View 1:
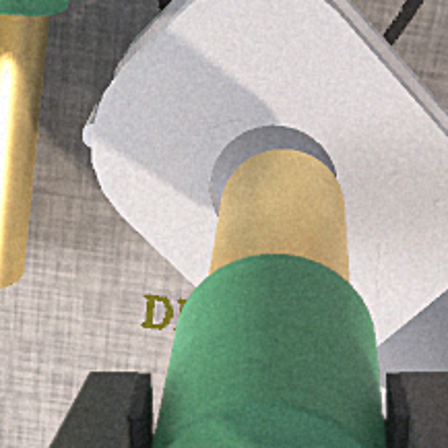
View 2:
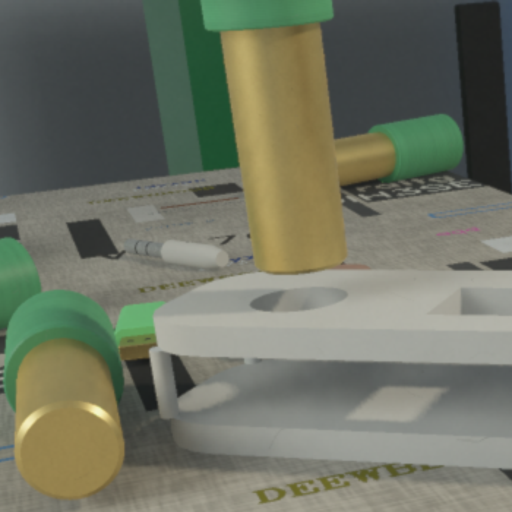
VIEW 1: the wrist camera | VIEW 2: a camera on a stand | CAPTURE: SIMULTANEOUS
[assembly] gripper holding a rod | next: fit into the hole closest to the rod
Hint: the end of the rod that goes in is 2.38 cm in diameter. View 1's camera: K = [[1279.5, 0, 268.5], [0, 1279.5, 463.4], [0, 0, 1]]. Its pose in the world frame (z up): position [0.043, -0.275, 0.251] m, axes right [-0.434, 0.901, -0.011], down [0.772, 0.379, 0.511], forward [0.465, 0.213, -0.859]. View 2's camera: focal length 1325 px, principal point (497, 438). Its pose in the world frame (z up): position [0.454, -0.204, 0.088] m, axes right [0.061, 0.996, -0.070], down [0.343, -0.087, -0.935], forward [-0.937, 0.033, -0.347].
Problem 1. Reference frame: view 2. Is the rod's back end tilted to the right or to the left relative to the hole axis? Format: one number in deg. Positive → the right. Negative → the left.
-0.6
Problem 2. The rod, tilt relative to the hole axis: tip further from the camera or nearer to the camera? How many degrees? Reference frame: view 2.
Further, 1.3°
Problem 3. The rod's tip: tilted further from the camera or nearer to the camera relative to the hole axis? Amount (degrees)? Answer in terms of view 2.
Further, 1.3°
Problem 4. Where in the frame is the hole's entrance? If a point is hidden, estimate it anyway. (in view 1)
(273, 189)
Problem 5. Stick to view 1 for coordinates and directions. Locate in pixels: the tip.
(282, 207)
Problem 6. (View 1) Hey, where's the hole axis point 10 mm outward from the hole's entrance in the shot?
(273, 206)
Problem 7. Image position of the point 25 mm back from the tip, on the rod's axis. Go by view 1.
(280, 258)
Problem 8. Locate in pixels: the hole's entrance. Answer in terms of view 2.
(298, 299)
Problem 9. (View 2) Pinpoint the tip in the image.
(302, 264)
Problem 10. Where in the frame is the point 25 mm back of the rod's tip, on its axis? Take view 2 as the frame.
(289, 166)
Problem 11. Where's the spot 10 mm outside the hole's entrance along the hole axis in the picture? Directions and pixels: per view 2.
(294, 261)
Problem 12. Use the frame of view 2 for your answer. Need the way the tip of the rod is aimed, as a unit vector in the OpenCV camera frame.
[0.08, 0.93, 0.37]
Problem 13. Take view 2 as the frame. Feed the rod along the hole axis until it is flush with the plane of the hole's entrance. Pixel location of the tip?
(306, 298)
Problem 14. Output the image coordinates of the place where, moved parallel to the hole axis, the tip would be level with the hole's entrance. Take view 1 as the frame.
(282, 192)
